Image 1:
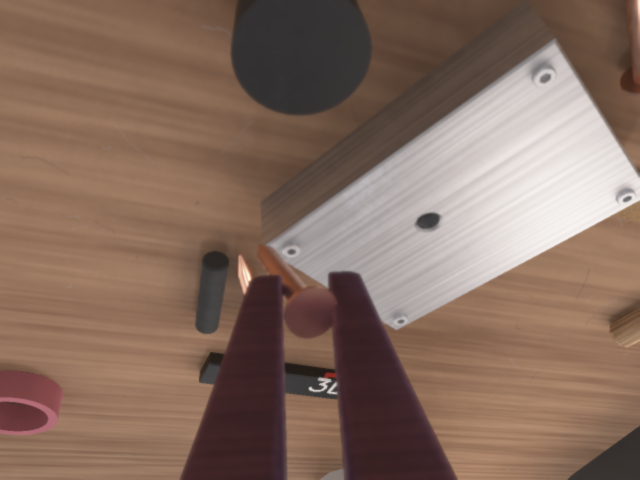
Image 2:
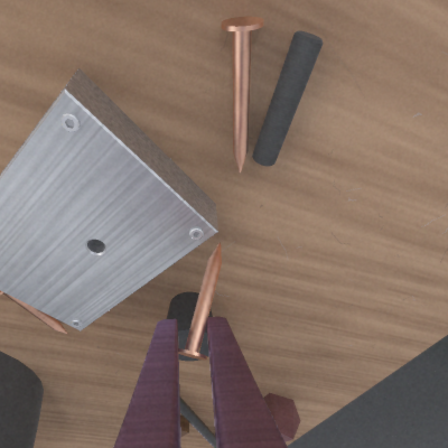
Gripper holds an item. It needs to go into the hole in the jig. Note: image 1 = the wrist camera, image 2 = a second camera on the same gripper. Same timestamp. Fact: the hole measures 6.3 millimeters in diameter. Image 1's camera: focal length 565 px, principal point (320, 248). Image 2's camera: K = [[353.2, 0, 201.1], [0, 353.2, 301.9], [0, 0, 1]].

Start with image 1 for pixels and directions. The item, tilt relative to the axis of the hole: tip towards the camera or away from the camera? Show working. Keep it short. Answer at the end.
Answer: If it were straight, the item would be seen about 48° from end-on
It's seen about 24° from end-on
Its rear end leans 48 - 24 = 24° towards the camera, so its tip points away from the camera
So: away
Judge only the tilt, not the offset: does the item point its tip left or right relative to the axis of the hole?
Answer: left
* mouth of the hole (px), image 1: (428, 222)
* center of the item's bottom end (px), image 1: (259, 245)
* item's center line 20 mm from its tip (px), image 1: (281, 273)
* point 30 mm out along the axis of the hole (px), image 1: (457, 316)
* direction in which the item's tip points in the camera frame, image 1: [-0.35, -0.33, 0.88]
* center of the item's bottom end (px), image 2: (219, 242)
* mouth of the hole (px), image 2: (96, 247)
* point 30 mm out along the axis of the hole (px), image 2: (78, 310)
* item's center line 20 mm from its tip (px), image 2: (206, 295)
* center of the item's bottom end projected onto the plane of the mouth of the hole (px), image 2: (219, 240)
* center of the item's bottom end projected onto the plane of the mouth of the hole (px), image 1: (259, 240)
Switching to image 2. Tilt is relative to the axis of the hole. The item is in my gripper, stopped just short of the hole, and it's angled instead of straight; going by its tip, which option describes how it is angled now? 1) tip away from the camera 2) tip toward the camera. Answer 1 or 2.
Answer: 2
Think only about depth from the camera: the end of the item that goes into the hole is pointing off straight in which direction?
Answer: Toward the camera
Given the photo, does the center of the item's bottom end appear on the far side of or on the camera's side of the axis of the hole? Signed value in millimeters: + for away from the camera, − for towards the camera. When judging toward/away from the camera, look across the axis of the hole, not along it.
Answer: -9.8
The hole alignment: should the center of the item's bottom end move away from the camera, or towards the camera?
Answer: away
